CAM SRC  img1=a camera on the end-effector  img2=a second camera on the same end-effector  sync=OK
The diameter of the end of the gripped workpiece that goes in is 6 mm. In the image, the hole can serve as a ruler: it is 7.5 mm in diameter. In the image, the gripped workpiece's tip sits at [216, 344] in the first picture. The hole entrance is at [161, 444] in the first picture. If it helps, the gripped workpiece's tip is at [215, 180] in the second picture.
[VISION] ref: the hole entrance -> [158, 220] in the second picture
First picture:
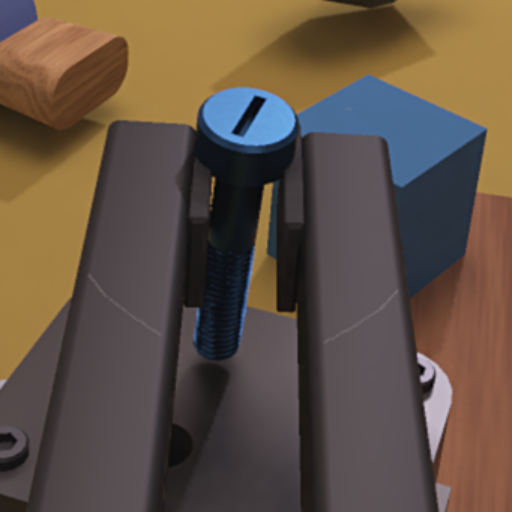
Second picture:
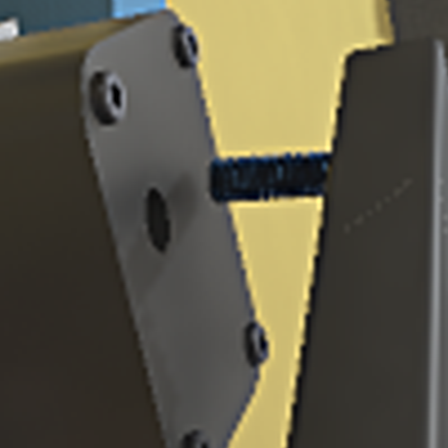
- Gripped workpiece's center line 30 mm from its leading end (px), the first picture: [242, 164]
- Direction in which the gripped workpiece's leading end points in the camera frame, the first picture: [-0.15, 0.81, 0.57]
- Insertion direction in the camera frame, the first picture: [-0.10, 0.88, 0.47]
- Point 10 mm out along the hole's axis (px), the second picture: [243, 205]
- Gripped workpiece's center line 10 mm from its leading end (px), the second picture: [292, 175]
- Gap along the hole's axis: 2.5 mm
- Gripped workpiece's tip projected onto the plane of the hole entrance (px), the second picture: [196, 184]
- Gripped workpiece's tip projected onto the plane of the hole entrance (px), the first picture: [215, 359]

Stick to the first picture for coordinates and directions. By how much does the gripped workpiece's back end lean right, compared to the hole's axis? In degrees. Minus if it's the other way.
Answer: 3

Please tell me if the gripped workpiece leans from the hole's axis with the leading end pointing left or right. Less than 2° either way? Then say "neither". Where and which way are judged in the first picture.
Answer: Left

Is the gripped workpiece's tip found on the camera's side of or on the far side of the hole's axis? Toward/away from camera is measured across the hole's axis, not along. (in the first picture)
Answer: Far side

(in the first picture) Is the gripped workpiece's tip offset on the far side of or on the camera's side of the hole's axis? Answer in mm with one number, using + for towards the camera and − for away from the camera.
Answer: -15.1

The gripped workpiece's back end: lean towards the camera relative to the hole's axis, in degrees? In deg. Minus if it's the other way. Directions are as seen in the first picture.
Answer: 7

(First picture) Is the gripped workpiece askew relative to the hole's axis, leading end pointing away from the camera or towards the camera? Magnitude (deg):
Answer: Away, 7°

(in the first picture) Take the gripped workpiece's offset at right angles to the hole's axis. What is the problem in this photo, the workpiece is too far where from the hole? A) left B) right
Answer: B

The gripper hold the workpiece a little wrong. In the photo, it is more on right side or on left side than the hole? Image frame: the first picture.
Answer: Right side

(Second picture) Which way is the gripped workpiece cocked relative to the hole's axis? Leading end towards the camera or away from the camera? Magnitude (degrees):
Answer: Away, 4°
